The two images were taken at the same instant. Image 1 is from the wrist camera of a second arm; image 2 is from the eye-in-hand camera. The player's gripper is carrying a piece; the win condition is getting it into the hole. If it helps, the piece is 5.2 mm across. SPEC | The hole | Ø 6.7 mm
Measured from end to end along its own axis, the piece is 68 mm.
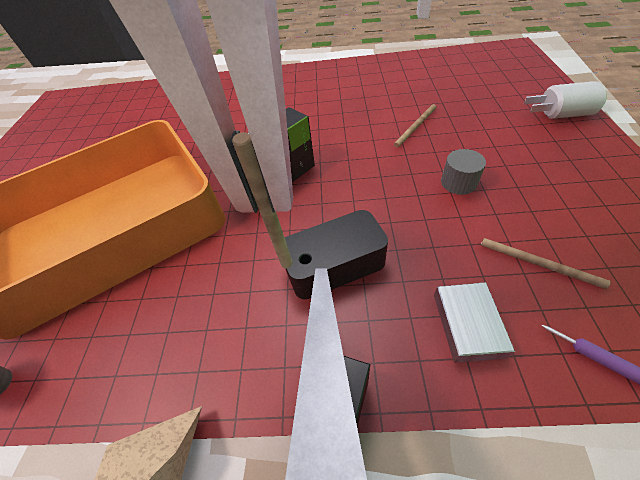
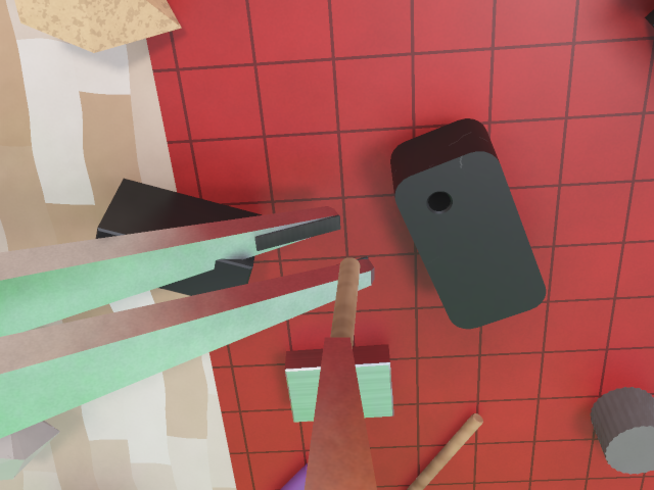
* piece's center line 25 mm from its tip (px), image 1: (275, 231)
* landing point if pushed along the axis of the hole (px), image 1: (298, 301)
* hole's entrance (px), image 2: (439, 202)
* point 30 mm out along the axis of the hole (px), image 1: (297, 225)

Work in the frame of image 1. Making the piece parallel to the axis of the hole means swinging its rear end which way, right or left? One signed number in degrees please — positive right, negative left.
1
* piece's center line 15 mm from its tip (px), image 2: (346, 299)
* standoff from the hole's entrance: 36.7 mm

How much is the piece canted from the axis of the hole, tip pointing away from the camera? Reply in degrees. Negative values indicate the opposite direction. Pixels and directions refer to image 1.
4

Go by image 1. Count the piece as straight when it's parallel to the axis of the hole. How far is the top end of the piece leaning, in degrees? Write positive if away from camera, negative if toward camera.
-4°
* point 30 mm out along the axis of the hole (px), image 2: (451, 256)
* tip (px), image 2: (350, 265)
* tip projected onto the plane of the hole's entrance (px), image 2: (348, 197)
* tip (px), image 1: (286, 263)

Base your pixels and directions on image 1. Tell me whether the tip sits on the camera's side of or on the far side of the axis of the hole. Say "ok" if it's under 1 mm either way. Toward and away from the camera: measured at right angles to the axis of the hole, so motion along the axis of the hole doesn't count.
camera's side

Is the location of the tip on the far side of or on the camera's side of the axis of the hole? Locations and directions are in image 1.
camera's side
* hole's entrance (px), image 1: (305, 258)

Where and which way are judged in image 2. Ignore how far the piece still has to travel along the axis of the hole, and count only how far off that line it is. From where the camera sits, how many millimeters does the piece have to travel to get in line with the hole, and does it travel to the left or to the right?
26.8 mm, to the right

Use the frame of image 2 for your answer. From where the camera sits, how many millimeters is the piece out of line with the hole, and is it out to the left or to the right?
26.8 mm, to the left
